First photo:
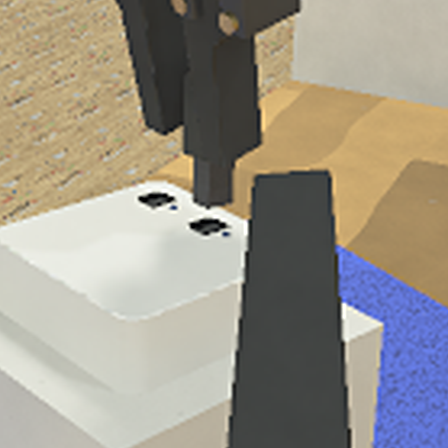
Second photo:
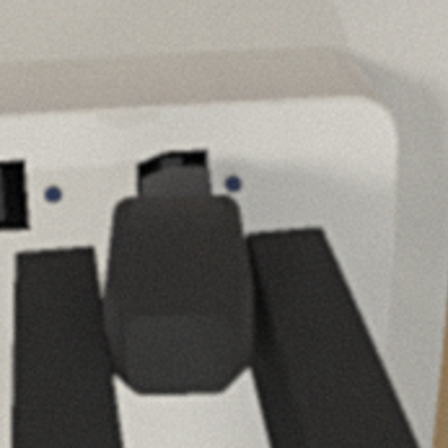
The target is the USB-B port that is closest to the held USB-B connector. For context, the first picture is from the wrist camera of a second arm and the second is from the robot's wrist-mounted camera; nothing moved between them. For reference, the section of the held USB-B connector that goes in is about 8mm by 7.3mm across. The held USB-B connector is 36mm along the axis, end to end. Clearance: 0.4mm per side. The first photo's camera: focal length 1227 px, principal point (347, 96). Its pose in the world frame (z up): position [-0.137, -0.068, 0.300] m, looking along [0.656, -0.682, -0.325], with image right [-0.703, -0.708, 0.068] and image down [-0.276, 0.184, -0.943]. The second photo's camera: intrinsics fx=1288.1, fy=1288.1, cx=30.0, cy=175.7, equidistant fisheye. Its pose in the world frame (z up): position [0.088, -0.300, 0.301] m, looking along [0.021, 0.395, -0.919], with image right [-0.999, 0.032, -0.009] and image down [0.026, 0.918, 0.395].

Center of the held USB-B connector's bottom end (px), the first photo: (210, 203)
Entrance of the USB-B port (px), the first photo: (207, 225)
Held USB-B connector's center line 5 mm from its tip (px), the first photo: (211, 183)
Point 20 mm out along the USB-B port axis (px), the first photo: (210, 149)
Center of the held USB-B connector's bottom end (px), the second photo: (176, 202)
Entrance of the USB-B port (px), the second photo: (172, 187)
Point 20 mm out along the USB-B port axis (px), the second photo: (191, 270)
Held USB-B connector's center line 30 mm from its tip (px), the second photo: (178, 322)
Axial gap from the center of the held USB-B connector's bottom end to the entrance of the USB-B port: 5.8 mm
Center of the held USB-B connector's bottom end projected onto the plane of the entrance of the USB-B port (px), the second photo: (171, 180)
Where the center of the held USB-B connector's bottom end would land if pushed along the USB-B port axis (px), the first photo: (209, 224)

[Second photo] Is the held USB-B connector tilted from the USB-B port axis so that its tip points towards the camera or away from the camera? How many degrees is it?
Away, 6°

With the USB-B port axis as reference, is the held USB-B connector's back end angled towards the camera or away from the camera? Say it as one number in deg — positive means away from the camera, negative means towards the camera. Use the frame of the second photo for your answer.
-6

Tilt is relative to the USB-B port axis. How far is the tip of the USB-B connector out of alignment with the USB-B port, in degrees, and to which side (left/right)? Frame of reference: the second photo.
4 degrees, right

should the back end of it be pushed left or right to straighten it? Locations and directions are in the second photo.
right

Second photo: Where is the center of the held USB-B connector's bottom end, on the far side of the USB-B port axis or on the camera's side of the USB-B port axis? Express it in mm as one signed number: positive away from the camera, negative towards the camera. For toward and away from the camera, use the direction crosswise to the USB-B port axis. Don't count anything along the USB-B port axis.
-0.8
